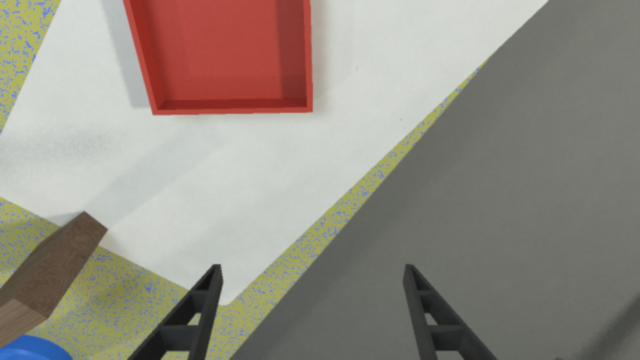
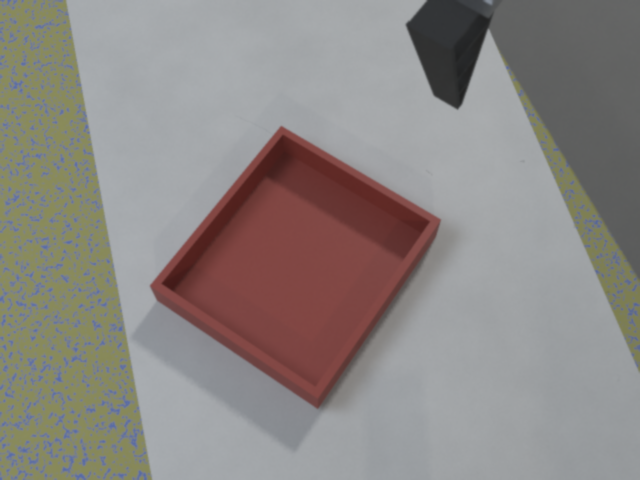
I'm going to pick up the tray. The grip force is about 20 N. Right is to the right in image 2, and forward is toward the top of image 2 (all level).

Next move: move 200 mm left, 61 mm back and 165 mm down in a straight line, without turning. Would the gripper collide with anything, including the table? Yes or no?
No
